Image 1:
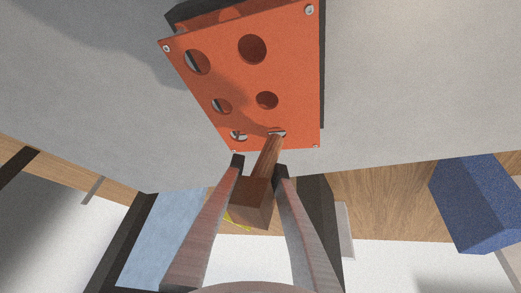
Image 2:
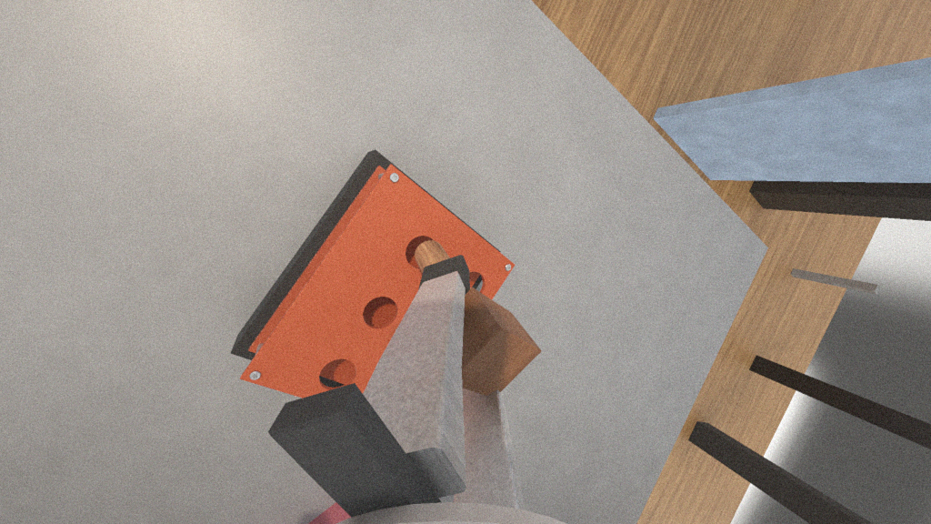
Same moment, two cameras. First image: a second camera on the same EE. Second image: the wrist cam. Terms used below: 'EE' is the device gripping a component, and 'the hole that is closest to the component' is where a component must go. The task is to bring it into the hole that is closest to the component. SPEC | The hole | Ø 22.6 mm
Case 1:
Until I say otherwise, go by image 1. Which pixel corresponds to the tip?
(275,140)
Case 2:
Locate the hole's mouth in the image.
(276,133)
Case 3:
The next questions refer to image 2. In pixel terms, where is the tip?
(429,253)
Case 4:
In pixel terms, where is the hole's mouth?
(422,252)
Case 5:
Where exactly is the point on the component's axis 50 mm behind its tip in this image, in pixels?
(456,300)
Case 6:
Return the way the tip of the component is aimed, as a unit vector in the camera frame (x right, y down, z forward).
[-0.38, -0.50, 0.78]
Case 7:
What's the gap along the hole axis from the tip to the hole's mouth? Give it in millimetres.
8.3 mm
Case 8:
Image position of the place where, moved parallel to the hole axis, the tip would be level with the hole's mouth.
(424,251)
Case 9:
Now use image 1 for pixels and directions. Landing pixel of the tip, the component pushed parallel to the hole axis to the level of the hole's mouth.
(276,134)
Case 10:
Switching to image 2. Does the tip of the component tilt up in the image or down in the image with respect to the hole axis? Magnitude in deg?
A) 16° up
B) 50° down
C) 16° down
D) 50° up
A
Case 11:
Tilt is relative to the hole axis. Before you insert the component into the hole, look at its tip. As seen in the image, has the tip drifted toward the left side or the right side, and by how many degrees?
The right side, 3 degrees
